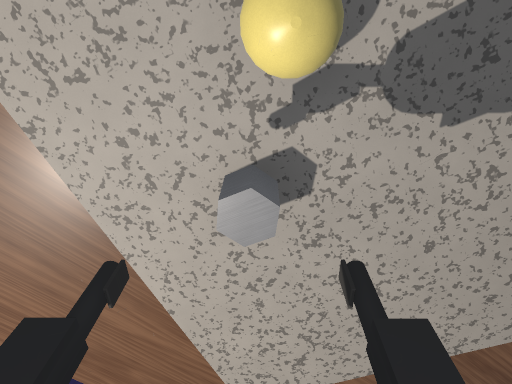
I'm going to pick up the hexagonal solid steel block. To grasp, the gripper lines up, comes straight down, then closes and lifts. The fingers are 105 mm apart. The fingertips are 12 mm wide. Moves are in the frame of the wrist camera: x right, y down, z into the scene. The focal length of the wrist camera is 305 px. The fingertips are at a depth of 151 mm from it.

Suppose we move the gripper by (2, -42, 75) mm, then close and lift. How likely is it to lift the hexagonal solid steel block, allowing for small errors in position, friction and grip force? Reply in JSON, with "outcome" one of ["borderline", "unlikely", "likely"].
{"outcome": "borderline"}
